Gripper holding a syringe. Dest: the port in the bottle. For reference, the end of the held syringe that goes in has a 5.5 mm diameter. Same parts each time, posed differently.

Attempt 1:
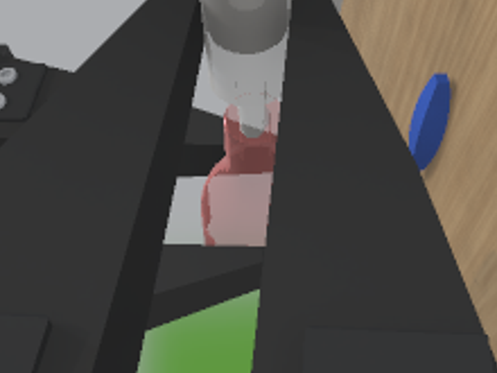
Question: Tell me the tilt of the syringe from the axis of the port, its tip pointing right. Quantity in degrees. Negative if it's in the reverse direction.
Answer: 1
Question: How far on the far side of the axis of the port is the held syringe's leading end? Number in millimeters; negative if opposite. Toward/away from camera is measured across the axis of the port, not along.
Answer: -6
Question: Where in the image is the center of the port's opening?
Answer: [255, 116]

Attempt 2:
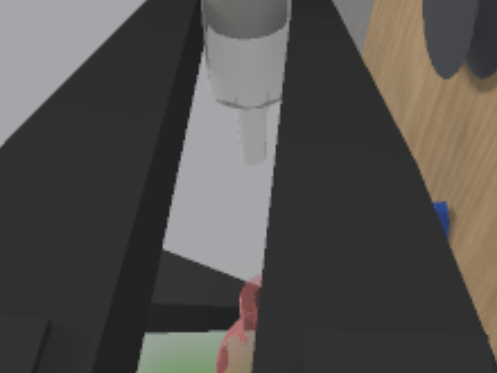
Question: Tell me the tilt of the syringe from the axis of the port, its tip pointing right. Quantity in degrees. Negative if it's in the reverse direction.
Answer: 2
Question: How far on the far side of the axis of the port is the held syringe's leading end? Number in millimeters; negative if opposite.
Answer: -1
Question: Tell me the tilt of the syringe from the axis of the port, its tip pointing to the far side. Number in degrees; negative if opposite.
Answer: -11
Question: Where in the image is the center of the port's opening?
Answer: [267, 297]

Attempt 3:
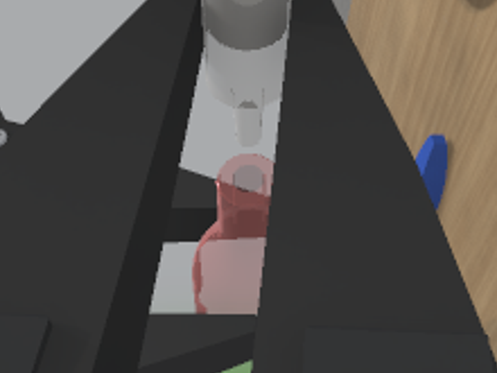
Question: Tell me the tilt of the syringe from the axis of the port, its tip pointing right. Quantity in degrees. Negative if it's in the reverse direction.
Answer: 0
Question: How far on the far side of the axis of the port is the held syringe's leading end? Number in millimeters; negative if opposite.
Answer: 0
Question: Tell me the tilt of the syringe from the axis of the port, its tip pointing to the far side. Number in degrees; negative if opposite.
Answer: 0
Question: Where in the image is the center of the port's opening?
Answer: [248, 178]
